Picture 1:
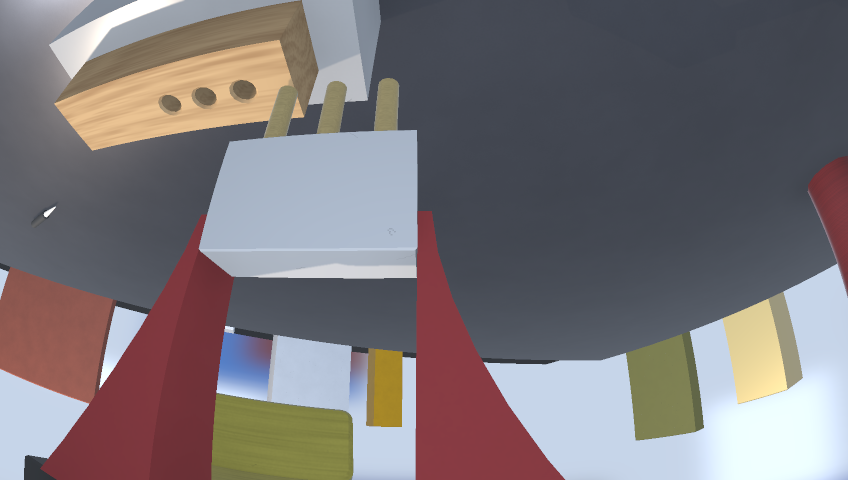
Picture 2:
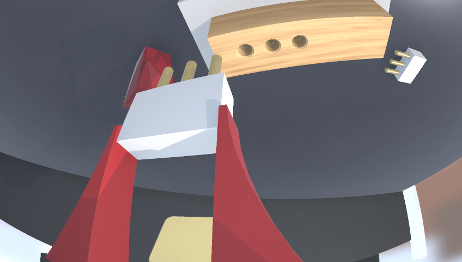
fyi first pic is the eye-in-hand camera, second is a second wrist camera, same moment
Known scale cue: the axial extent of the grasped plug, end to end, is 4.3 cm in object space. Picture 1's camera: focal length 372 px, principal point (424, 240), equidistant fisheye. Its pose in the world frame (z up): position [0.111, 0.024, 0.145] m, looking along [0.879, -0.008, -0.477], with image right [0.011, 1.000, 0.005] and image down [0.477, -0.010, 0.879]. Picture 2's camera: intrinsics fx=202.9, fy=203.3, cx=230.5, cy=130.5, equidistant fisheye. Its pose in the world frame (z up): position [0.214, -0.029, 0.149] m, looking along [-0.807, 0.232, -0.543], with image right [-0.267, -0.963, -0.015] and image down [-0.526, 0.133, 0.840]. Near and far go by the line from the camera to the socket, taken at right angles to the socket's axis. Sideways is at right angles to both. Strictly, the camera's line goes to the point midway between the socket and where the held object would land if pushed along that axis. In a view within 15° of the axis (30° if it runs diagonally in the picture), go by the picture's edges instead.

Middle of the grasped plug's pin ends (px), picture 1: (337, 88)
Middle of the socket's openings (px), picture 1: (204, 98)
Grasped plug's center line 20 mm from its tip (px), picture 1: (324, 155)
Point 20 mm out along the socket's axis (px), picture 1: (175, 156)
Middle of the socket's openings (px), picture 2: (272, 46)
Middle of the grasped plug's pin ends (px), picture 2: (191, 64)
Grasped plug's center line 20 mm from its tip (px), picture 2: (182, 95)
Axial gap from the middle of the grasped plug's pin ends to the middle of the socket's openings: 2.0 mm
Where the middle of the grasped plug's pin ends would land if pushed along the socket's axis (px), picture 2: (192, 62)
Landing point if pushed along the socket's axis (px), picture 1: (338, 83)
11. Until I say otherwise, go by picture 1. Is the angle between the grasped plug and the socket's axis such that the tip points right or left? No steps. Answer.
Left
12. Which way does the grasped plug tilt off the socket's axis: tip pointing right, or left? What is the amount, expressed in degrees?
Left, 2.2 deg
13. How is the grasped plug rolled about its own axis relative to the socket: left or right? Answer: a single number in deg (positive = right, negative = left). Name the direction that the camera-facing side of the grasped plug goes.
0.7
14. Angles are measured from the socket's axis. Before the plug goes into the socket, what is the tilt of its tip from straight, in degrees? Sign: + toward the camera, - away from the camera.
+2.4°
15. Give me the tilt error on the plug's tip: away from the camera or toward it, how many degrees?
Toward the camera, 2.4°
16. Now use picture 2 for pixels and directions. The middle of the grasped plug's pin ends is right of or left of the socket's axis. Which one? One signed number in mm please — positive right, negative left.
-35.3
